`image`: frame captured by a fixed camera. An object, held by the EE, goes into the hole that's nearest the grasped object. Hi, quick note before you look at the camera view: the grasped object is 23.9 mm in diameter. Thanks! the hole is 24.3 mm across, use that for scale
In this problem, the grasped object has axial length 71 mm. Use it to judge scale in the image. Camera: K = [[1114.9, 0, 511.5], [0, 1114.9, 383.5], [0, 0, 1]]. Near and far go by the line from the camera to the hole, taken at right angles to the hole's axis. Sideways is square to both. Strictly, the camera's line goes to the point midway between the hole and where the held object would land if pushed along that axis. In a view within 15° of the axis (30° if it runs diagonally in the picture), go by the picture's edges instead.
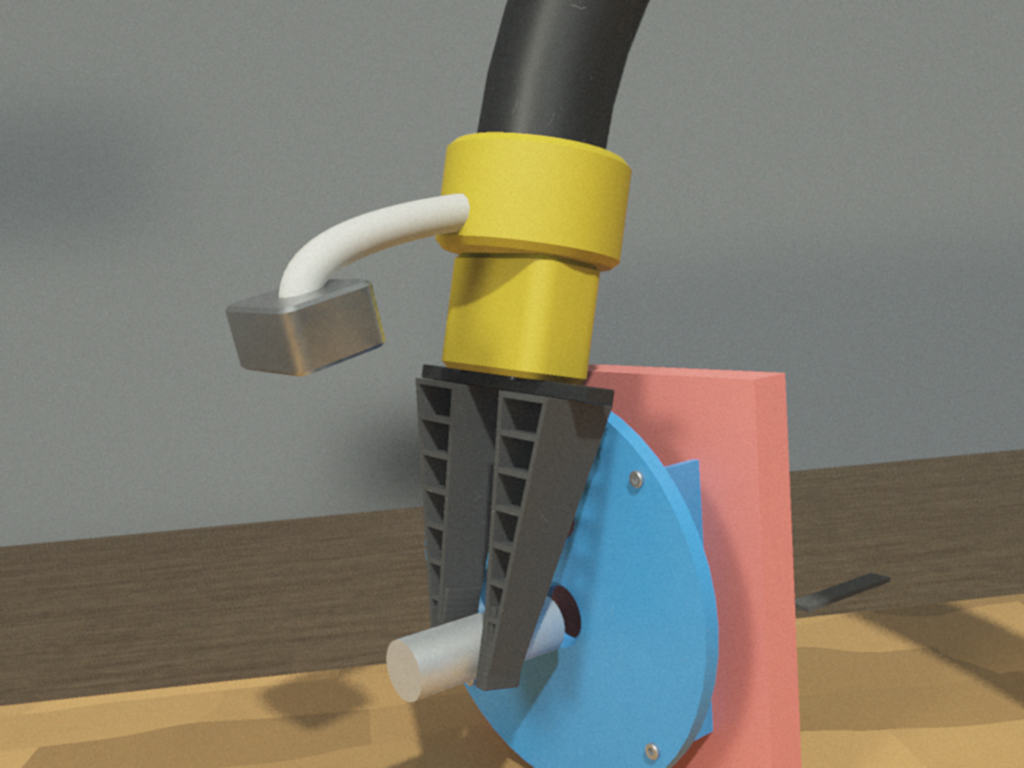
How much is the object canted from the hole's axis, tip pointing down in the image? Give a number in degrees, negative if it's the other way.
+0.8
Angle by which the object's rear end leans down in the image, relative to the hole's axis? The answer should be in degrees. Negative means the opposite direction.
-0.8
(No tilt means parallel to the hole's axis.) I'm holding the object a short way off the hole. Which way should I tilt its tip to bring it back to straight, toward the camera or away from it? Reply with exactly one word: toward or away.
away
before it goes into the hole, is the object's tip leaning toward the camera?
yes
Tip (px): (545, 622)
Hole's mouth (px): (558, 614)
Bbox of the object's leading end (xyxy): [527, 594, 564, 650]
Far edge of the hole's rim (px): (541, 620)
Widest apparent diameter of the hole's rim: 59 px
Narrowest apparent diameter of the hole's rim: 36 px
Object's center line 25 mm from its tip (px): (498, 638)
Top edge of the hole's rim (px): (548, 587)
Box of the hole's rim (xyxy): [538, 586, 578, 642]
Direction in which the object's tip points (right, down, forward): [0.78, -0.13, 0.61]
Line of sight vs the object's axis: 53.5°
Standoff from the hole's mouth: 7.2 mm
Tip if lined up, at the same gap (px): (545, 619)
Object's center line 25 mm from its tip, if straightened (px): (500, 638)
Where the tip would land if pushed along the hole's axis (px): (558, 617)
